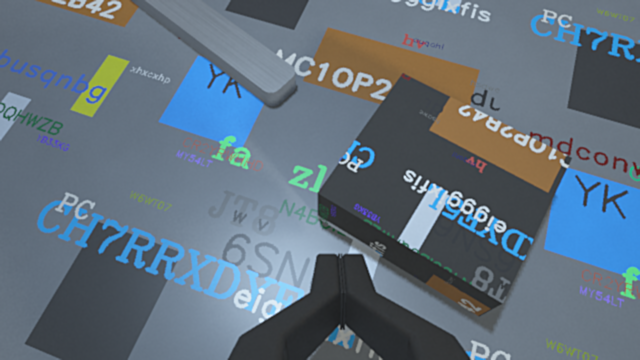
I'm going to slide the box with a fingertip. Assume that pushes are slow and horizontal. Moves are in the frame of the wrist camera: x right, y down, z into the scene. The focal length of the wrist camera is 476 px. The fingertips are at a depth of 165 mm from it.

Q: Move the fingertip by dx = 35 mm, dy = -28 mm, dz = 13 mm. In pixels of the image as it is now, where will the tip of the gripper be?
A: (431, 190)

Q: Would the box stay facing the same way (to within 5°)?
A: Yes.
